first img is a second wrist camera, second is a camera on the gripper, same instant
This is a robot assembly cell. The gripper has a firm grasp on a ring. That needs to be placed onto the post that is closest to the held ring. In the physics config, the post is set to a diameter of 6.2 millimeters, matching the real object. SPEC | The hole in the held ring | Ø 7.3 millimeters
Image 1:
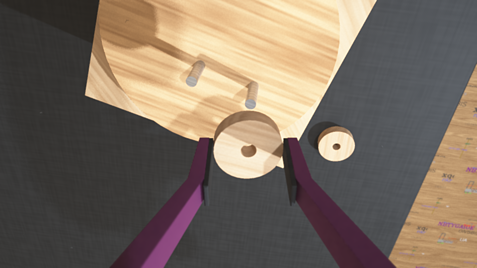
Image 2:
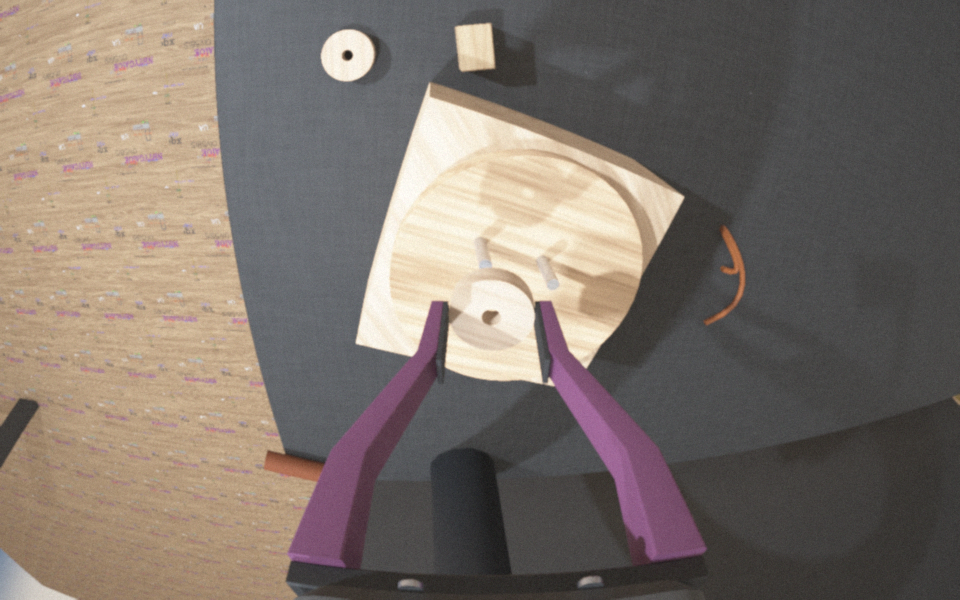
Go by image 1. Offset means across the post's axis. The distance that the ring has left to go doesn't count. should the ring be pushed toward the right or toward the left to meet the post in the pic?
toward the left

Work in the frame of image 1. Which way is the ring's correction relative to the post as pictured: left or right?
Left

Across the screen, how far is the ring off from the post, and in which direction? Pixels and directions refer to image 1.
1.3 mm to the right

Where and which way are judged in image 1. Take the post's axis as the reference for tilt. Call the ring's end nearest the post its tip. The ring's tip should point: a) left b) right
b

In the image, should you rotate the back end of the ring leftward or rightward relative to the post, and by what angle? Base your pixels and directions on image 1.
Leftward, 9°

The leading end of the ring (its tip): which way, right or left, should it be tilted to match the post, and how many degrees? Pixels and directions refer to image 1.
Right, 9°

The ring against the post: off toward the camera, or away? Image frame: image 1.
away

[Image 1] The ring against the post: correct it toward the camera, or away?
toward the camera
